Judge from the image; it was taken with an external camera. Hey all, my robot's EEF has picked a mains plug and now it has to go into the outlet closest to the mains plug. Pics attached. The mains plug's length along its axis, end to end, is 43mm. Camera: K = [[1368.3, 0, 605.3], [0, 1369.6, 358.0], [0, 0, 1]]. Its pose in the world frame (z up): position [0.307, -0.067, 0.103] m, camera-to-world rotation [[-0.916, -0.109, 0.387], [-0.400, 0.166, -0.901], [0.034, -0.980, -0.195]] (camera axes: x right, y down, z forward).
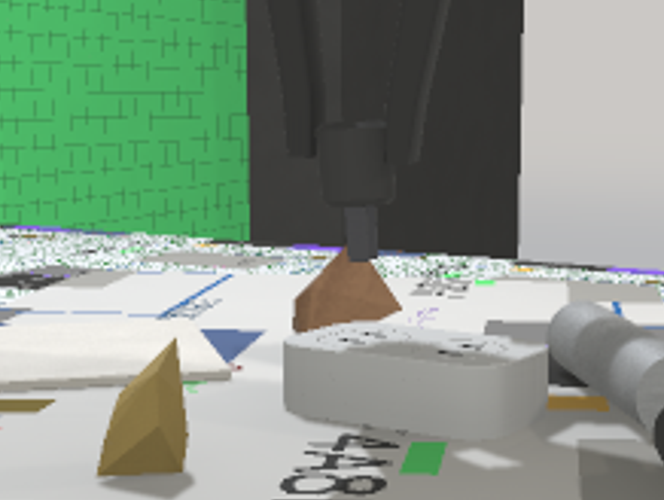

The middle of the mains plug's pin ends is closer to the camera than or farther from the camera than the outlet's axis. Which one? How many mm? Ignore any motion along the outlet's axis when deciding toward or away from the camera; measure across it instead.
Can't tell exactly from this view: somewhere between 9.0 mm closer and 13.0 mm farther. A closer look or another angle would help.
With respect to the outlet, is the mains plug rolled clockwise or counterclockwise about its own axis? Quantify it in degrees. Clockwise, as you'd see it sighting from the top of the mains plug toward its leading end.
Can't tell exactly from this view: somewhere between 10° counterclockwise and 41° counterclockwise. A closer look or another angle would help.
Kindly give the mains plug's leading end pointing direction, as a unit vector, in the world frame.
[-0.09, 0.00, -1.00]
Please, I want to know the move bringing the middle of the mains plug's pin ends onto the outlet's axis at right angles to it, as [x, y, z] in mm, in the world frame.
[0.6, -0.9, 0.0]
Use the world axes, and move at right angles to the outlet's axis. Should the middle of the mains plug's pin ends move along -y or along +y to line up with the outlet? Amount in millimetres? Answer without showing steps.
-y, 0.9 mm
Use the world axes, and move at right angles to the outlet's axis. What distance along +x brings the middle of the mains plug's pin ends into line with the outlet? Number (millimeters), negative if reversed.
+0.6
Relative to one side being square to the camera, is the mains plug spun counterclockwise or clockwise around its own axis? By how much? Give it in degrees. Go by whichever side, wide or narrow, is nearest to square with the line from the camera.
Can't tell exactly from this view: somewhere between 21° clockwise and 10° counterclockwise. A closer look or another angle would help.
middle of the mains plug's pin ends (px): (364, 260)
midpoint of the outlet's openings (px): (364, 338)
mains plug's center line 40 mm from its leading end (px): (354, 131)
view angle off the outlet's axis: 79°
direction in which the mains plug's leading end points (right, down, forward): [0.05, 0.99, 0.16]
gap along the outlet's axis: 24.9 mm
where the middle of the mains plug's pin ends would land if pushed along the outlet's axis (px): (364, 338)
